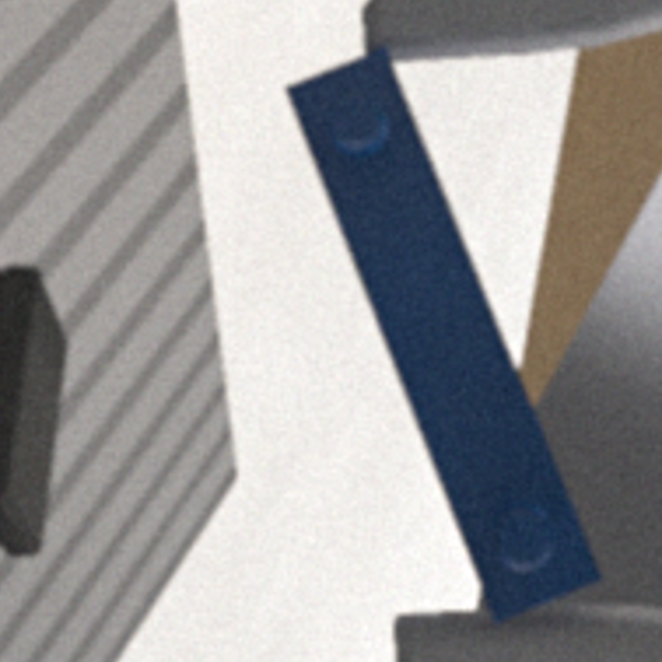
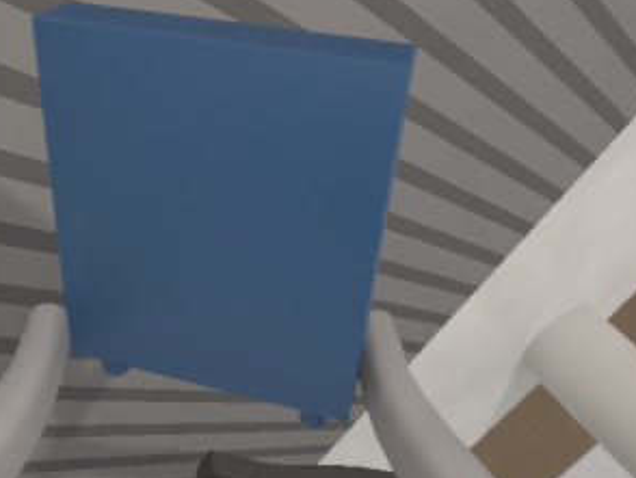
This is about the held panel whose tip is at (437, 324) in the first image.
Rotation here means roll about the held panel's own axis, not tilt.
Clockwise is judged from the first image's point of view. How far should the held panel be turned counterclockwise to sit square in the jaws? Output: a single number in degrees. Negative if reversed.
-19

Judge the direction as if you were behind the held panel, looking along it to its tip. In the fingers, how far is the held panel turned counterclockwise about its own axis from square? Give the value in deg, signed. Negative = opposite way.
-19

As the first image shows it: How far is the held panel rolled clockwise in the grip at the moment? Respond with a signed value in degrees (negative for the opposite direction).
-19
